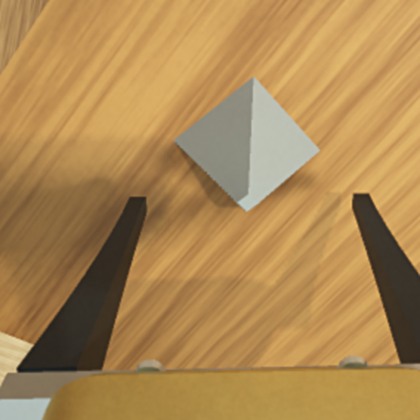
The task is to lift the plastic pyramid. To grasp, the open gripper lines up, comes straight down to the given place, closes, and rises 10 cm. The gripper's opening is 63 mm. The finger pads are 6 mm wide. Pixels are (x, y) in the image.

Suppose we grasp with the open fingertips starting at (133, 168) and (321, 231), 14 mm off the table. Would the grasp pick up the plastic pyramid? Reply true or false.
false
